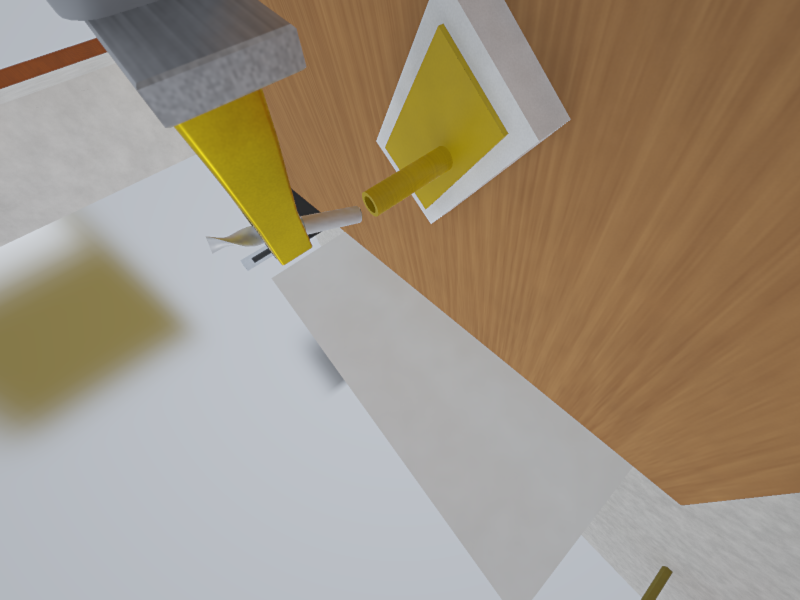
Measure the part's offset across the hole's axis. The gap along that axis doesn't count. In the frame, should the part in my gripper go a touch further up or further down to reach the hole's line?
up

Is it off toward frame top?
No

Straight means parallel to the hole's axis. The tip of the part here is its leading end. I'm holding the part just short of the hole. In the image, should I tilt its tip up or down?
Up

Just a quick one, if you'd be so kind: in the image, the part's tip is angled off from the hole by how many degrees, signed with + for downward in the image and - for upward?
+17°

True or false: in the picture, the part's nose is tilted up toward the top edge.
False

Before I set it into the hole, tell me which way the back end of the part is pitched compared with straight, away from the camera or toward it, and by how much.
Toward the camera by 9°

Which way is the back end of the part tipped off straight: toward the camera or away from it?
The back end is tipped toward the camera.
